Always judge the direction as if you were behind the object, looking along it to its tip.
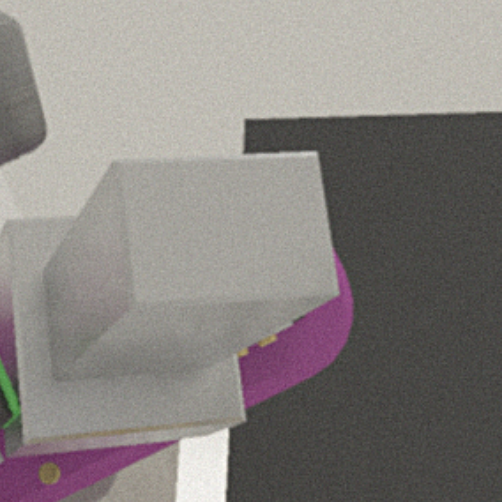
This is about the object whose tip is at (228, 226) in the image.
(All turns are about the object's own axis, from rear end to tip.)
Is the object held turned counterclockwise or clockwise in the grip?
counterclockwise
